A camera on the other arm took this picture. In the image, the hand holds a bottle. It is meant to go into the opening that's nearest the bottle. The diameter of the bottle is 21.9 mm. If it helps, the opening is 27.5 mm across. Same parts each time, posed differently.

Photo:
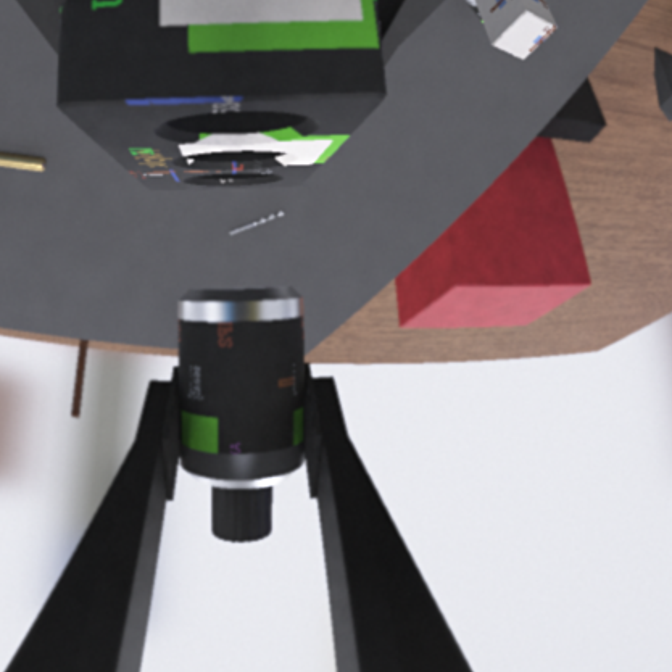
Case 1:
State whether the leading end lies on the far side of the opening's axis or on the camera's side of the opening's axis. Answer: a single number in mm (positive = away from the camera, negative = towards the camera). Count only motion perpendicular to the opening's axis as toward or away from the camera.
-5.4
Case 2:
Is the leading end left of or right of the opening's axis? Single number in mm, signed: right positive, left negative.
-0.2
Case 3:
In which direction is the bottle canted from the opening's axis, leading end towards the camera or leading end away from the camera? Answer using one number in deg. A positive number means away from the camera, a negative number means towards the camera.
2

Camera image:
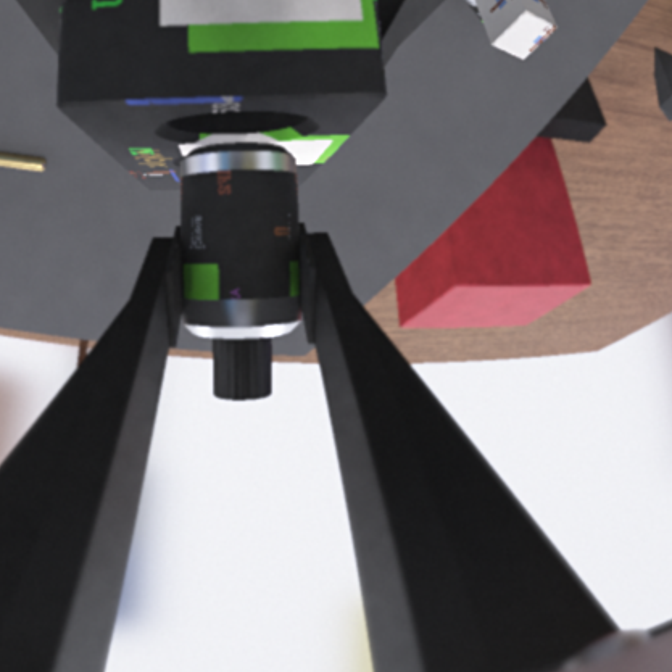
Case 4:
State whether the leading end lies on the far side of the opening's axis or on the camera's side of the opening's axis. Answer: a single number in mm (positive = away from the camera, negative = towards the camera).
0.0
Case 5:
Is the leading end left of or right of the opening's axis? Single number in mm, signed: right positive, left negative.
0.0
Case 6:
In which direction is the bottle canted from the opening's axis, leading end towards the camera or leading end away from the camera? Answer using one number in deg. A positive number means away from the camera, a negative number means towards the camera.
0

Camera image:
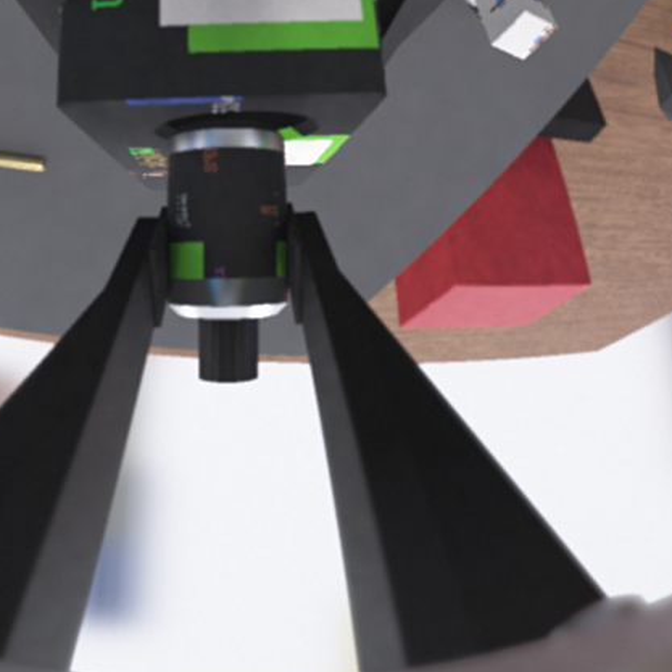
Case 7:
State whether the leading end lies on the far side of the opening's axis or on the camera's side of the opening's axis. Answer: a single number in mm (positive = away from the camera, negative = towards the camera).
-1.7
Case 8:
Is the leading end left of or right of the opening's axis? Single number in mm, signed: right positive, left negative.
-2.1
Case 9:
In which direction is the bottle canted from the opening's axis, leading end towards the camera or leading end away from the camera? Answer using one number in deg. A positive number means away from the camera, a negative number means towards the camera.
0

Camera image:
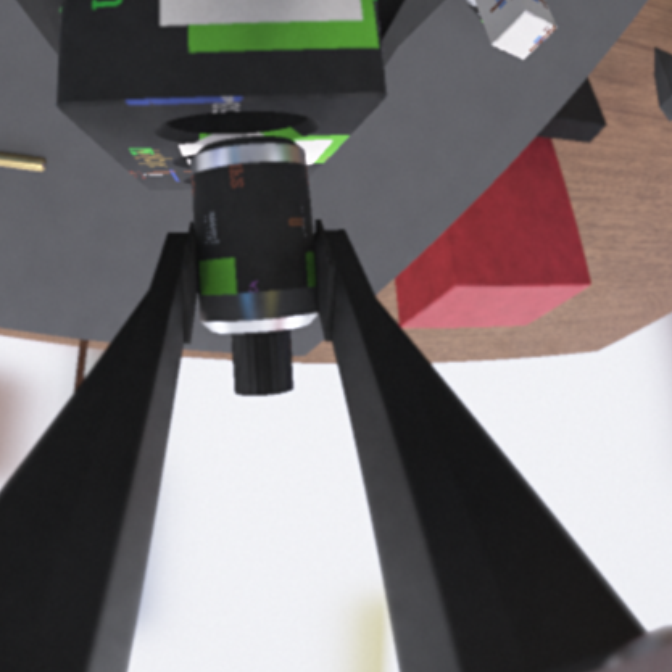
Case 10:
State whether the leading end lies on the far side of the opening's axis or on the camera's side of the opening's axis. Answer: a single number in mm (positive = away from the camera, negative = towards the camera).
0.5
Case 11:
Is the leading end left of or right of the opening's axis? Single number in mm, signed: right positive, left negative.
1.8
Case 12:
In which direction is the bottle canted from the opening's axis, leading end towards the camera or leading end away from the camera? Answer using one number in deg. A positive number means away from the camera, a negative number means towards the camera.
2

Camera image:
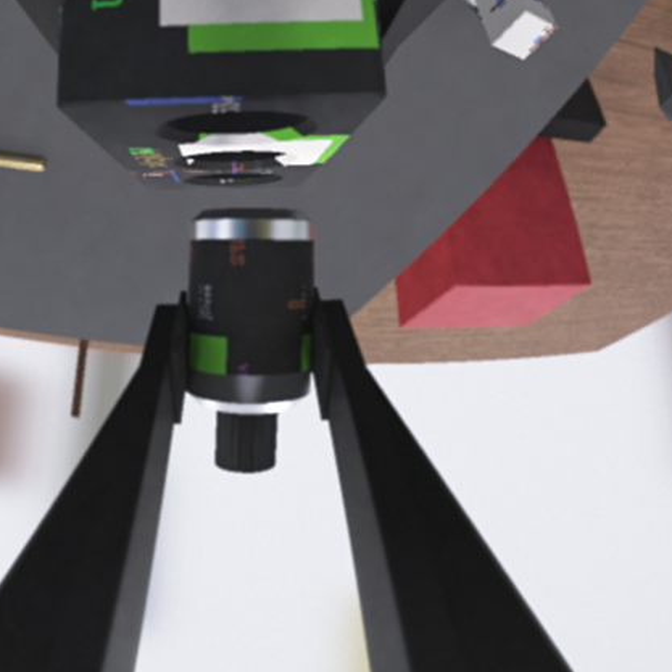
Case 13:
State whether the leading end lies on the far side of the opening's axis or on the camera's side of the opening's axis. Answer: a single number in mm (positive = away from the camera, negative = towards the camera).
-5.4
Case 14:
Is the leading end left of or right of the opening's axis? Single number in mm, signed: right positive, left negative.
2.3
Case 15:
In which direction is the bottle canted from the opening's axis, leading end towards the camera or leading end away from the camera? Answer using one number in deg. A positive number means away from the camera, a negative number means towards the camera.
0

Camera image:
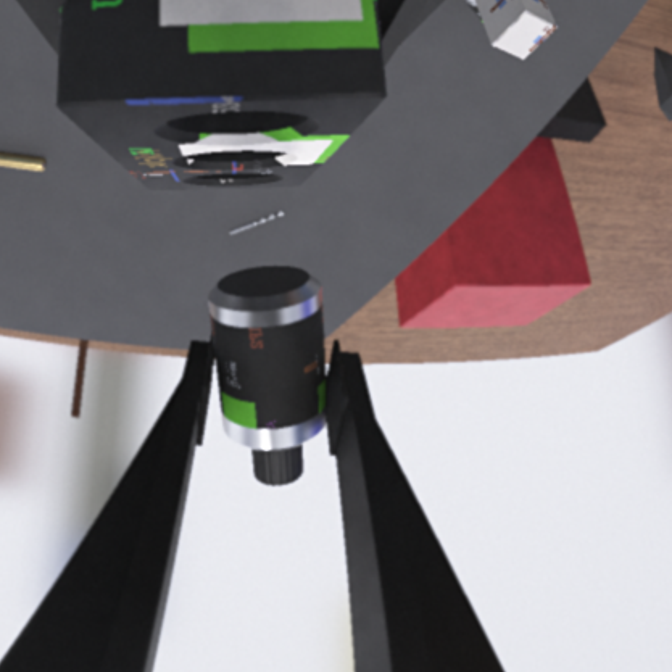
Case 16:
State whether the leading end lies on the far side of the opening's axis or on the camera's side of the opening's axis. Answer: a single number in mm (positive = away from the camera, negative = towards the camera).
4.9
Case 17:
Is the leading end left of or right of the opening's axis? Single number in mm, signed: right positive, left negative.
4.2
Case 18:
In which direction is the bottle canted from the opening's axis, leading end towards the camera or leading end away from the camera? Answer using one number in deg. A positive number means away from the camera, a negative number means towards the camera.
-17
